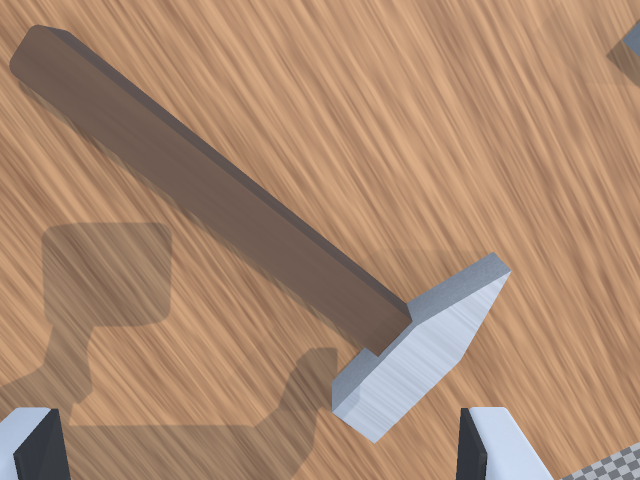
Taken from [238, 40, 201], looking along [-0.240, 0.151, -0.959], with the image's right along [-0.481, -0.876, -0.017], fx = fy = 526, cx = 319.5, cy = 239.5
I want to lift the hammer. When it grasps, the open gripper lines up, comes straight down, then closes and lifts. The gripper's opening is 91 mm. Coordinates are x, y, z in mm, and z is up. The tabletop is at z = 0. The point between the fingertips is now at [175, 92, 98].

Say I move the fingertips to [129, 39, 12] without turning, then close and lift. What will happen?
A finger hits the hammer on the way in.
